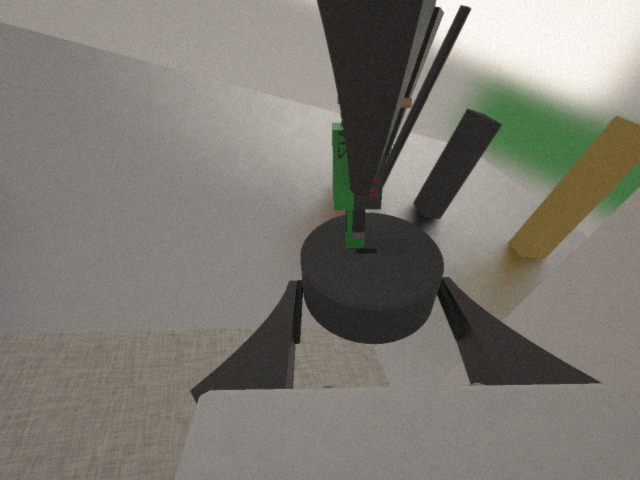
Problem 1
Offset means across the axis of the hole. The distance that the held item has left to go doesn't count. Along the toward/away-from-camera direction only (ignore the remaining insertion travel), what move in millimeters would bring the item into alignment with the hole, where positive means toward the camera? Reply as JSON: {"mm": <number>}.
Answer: {"mm": 2}
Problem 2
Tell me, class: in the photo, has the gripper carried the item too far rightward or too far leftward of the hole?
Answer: It has carried it too far leftward.
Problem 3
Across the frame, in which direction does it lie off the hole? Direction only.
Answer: left
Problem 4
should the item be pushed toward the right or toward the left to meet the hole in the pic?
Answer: toward the right
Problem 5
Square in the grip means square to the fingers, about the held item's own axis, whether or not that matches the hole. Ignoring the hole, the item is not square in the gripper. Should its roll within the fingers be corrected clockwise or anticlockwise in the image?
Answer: Clockwise
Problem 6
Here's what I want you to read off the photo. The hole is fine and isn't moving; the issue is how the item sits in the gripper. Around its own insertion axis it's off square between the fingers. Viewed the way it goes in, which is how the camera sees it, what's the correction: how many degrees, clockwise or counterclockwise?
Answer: 20 degrees clockwise
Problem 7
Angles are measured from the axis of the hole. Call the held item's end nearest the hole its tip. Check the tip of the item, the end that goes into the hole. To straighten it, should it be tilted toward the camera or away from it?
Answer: Away from it
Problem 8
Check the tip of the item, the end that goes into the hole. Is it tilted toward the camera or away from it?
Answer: Toward the camera
